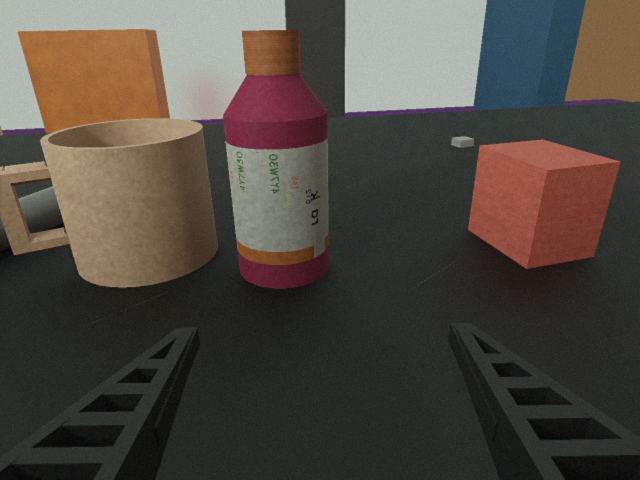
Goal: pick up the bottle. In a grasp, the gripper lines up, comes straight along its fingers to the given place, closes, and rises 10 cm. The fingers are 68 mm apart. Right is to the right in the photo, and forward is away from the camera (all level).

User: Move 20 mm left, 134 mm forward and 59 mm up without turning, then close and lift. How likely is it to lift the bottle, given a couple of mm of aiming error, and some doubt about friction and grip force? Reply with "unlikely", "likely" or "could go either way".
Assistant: could go either way

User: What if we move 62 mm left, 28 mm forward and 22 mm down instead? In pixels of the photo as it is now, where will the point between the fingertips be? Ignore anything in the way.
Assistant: [149, 337]
